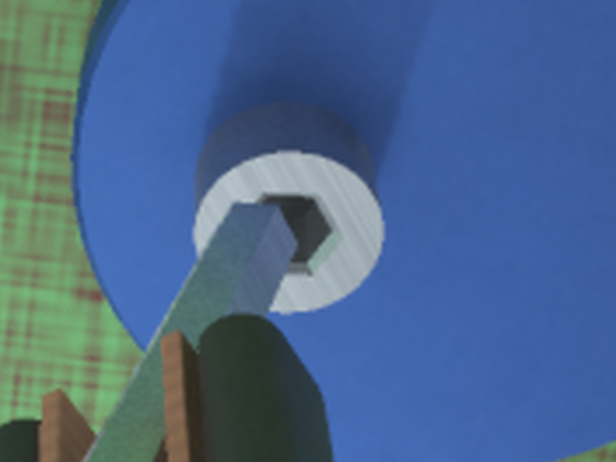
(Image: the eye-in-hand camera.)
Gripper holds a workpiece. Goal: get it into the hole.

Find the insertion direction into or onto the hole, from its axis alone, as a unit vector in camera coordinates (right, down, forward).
[0.05, -0.44, 0.90]

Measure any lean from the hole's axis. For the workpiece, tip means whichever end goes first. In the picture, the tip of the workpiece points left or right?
right

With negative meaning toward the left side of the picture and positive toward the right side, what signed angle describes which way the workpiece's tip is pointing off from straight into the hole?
+10°

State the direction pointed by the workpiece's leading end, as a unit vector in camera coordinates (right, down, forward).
[0.25, -0.23, 0.94]

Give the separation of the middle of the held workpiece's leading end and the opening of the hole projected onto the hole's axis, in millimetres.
15

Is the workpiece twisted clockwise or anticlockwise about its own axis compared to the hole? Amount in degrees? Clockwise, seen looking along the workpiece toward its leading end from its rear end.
2° anticlockwise

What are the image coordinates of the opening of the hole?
(288,234)

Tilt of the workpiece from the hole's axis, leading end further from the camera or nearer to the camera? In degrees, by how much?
13° further

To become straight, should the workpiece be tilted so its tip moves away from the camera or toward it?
It should be tilted so its tip moves toward the camera.

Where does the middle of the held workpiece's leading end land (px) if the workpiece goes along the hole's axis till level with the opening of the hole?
(250,163)

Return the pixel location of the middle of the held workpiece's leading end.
(255,237)

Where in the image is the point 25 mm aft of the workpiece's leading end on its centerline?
(209,329)

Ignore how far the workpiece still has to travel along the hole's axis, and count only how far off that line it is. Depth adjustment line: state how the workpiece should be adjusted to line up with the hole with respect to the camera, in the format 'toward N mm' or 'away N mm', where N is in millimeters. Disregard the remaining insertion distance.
away 10 mm

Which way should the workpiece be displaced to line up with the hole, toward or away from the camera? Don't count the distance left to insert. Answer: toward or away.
away

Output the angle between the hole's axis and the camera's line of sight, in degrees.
32
